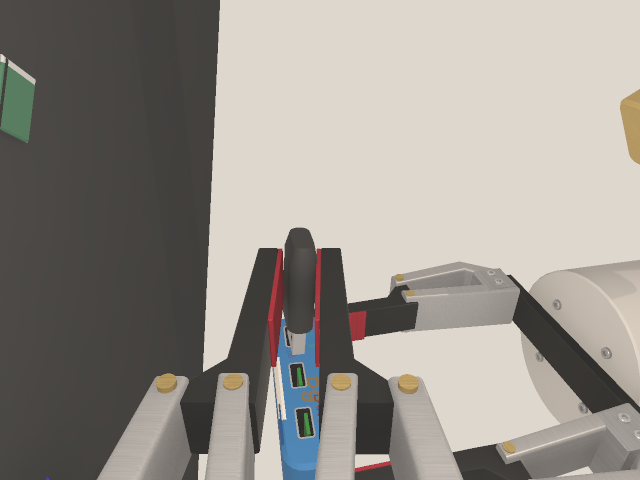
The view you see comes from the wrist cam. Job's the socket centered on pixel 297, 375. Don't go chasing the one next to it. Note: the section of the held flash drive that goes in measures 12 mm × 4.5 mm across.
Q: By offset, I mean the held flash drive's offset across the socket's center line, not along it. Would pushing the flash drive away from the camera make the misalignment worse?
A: No

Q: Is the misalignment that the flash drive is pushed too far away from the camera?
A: No

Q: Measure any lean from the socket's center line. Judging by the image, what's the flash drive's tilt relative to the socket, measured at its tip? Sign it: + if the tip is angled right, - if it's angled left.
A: -3°

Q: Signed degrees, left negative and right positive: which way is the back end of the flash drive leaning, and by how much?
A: +3°

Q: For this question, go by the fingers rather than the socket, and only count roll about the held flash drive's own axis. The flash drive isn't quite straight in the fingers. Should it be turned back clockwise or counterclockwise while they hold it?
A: It should be turned back clockwise, 12 degrees.

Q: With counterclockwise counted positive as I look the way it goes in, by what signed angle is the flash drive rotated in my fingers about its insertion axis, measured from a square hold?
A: 12°

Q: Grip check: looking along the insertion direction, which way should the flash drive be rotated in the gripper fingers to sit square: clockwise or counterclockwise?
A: Clockwise
